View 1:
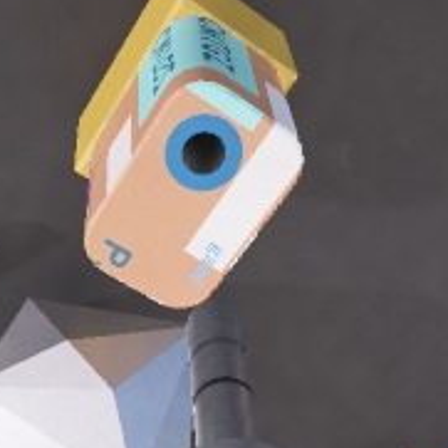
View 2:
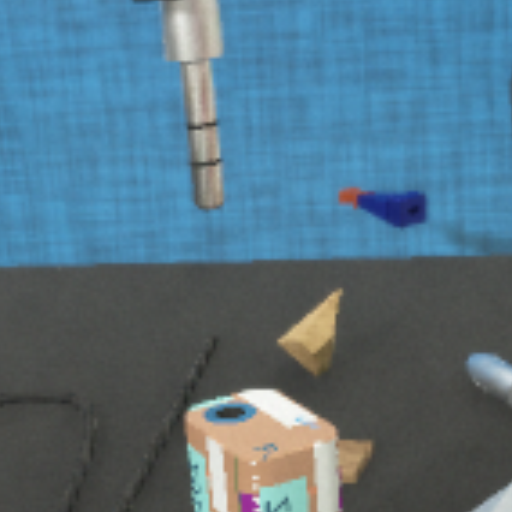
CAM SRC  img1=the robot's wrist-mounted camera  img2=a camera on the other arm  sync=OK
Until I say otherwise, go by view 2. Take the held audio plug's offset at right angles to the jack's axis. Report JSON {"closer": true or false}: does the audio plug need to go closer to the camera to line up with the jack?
{"closer": false}
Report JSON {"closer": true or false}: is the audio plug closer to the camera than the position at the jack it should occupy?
{"closer": true}
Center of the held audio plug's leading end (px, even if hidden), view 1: (214, 319)
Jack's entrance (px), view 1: (203, 153)
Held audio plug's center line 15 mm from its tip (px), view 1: (222, 394)
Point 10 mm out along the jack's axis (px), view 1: (207, 182)
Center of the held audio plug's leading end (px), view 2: (210, 207)
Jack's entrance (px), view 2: (230, 413)
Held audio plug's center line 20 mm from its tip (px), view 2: (199, 108)
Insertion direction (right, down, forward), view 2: [0.07, 0.93, 0.35]
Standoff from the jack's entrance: 45.8 mm
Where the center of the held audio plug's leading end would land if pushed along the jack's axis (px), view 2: (229, 415)
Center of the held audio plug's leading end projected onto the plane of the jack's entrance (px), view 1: (195, 156)
